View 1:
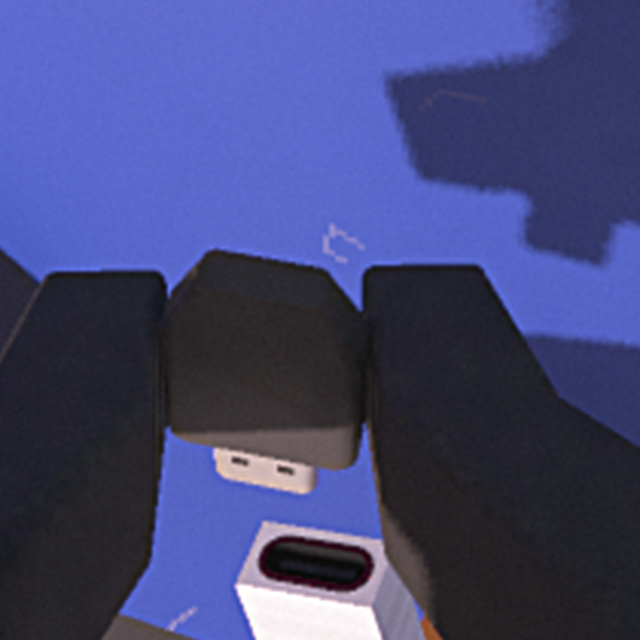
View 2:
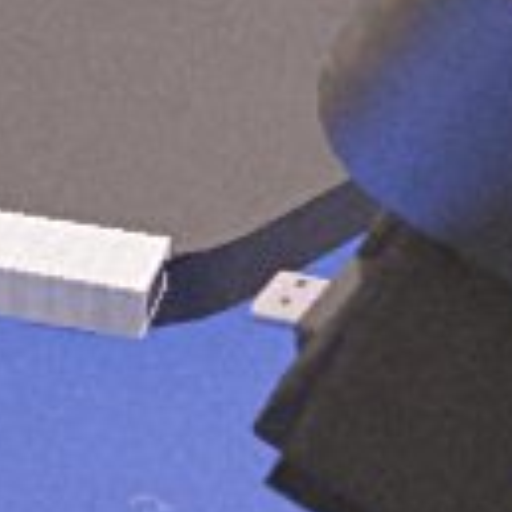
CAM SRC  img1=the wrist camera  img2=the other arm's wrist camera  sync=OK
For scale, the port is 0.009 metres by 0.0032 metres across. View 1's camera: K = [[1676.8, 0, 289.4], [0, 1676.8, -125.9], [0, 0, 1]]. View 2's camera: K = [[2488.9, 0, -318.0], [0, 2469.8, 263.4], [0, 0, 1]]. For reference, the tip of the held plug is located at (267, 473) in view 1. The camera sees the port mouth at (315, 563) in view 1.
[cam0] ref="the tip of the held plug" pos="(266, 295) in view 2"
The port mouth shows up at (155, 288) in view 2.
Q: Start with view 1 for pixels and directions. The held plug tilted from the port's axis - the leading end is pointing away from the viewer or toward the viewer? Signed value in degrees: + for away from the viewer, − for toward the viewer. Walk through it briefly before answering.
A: If it were straight, the held plug would be seen about 44° from end-on
It's seen about 29° from end-on
Its tail end leans 44 - 29 = 15° toward the viewer, so its leading end points away from the viewer
Final answer: 15
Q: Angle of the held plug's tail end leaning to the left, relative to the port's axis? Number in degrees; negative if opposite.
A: -9
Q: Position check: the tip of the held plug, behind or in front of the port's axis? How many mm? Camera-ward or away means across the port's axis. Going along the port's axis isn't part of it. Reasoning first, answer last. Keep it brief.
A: View 1: leading end at (267, 473), port at (315, 563)
View 2: leading end at (266, 295), port at (155, 288)
Let g be the gap along the axis, d the offset away from view 1's camera, and s the offset to the right in view 1
s ≈ -1.2 mm
In view 1 it looks 7.6 mm out along the axis: 0.65 g + 0.76 d = 7.6
In view 2 it looks 12.0 mm out along the axis: 0.99 g + 0.15 d - 0.06 s = 12.0
Solving: g = 12.1 mm, d = -0.3 mm
Final answer: 0.3 mm in front
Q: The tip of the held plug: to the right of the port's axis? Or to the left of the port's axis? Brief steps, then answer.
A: Leading end at (267, 473), port at (315, 563)
Gap along the axis ≈ 12.1 mm
Pushed straight in, it lands at (302, 572)
Its miss has a component of 15.0 px to the left
Scale that way ≈ 12.13 px/mm
Offset = 15.0 / 12.13 = 1.2 mm
Final answer: Left
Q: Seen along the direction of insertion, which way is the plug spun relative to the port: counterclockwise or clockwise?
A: It's spun counterclockwise.
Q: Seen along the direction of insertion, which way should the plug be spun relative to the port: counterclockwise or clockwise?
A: It should be spun clockwise.
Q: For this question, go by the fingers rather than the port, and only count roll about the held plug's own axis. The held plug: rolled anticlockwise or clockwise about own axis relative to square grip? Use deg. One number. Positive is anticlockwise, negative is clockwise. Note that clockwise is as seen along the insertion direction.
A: -13
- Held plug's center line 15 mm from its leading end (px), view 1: (265, 368)
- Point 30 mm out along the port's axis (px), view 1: (223, 299)
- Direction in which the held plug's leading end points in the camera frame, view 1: [0.00, 0.75, 0.66]
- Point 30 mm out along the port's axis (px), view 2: (431, 335)
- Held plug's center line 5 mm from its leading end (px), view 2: (308, 304)
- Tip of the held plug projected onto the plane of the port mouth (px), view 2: (157, 277)
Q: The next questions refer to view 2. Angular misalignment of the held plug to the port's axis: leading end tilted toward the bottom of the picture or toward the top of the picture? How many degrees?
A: 3° up
